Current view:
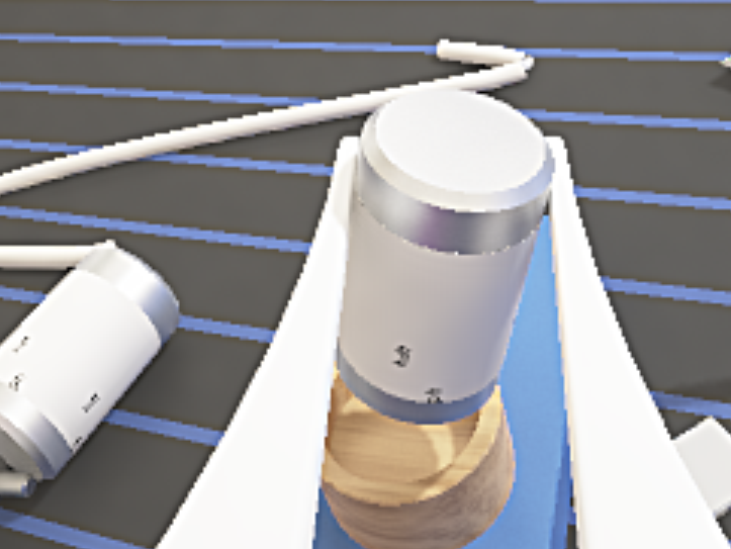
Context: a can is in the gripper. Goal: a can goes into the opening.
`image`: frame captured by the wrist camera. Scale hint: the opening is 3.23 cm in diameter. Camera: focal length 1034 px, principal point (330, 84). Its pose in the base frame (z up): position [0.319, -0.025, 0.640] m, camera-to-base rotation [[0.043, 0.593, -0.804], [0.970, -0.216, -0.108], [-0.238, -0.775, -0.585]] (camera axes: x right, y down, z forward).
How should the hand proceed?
Tilt the can's tail end 19 degrees left, pivoting on its bottom. Move the can 5.6 mm left and 1.3 mm farther from the camera. Then push it straight in.
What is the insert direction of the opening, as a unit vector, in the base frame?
[0.00, 0.00, -1.00]
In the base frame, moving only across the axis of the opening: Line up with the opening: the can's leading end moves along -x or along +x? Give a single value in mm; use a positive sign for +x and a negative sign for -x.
-0.4
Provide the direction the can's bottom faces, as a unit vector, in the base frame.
[0.04, -0.33, -0.94]
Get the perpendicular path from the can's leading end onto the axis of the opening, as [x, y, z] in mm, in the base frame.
[-0.4, -5.8, 0.0]
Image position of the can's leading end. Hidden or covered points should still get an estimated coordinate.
(415, 362)
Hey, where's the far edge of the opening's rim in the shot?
(380, 346)
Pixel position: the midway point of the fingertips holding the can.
(450, 144)
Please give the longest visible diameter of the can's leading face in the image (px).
146
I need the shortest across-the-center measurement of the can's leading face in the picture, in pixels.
110
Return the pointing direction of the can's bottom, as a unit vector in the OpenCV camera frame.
[-0.09, 0.83, 0.56]
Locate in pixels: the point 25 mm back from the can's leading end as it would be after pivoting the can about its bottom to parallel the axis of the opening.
(387, 274)
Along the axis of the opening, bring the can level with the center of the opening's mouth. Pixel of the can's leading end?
(428, 405)
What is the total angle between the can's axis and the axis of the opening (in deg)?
19
